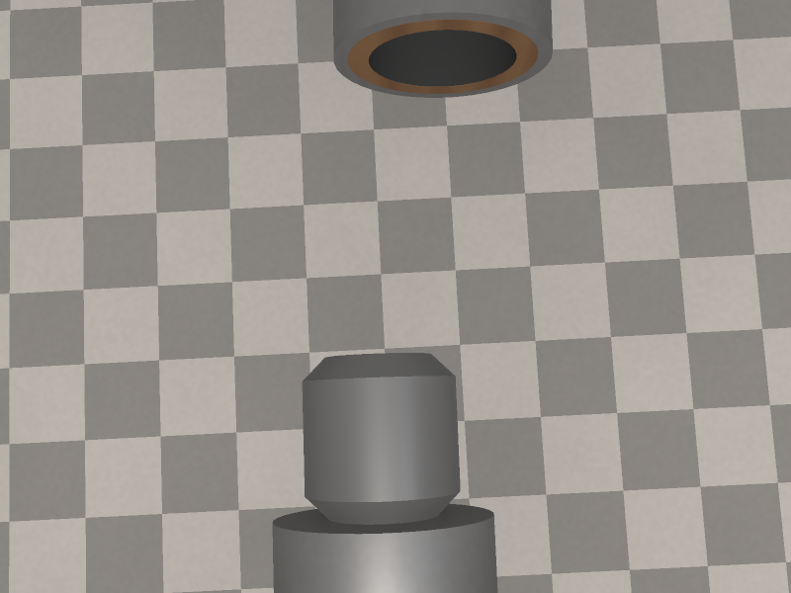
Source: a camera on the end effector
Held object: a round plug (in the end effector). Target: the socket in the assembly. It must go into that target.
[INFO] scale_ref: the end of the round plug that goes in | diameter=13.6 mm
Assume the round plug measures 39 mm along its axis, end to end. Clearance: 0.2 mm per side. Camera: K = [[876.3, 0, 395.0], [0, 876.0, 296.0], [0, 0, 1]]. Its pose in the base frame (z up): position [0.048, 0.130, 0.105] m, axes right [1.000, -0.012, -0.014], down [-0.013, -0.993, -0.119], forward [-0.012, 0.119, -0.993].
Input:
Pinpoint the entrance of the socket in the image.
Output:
(442, 60)
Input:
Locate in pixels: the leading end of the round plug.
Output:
(378, 356)
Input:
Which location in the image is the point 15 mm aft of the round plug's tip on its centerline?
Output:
(383, 528)
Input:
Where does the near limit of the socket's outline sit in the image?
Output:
(444, 29)
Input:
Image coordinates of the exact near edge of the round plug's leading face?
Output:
(375, 353)
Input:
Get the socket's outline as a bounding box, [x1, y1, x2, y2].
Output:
[368, 29, 516, 86]
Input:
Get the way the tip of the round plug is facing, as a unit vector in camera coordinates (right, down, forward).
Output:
[-0.04, -0.99, 0.11]
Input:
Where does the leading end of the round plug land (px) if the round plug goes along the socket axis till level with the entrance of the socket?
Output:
(375, 51)
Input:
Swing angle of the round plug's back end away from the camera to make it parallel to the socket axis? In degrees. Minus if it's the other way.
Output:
0
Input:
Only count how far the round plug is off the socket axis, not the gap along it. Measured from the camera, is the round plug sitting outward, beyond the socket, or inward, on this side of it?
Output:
Inward
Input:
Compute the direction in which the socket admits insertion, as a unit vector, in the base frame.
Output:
[0.00, 1.00, 0.00]
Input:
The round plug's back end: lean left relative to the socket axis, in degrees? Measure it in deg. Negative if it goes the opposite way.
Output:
-1
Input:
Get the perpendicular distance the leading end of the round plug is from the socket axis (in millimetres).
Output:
6.8 mm
